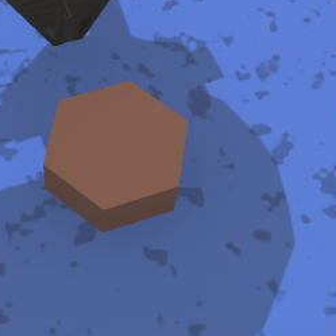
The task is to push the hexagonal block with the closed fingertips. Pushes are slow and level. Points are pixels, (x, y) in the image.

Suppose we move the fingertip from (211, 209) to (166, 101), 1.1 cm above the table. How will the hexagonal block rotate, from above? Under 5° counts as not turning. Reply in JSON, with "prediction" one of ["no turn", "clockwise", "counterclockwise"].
{"prediction": "counterclockwise"}

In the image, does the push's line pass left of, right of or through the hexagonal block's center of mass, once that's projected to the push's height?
Right of it

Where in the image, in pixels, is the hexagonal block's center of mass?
(115, 155)

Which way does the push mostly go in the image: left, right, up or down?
up
